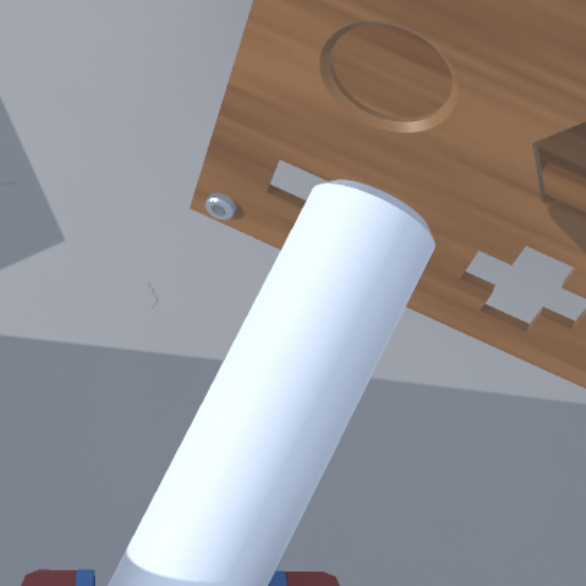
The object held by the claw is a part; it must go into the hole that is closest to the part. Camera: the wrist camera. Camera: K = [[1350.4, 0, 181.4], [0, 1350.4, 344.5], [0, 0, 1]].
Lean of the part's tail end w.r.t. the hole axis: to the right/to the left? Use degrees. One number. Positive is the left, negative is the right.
3

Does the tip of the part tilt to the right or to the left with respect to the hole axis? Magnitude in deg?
right, 3°

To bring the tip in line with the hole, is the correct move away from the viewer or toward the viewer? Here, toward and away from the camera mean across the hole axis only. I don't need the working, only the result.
away

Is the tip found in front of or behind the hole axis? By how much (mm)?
in front, 2 mm

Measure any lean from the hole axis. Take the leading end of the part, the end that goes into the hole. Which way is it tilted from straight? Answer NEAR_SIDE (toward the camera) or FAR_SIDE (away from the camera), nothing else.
NEAR_SIDE

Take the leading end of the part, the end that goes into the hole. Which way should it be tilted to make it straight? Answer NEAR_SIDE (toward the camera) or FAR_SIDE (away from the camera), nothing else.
FAR_SIDE
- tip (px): (377,209)
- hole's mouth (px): (388,79)
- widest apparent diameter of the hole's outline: 127 px
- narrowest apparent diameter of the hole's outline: 91 px
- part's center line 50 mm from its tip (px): (218,524)
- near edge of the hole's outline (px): (406,35)
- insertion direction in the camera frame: [0.39, -0.77, 0.51]
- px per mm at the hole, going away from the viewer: 4.7

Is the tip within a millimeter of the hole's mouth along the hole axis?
no
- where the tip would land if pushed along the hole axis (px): (430,88)
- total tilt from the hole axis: 21°
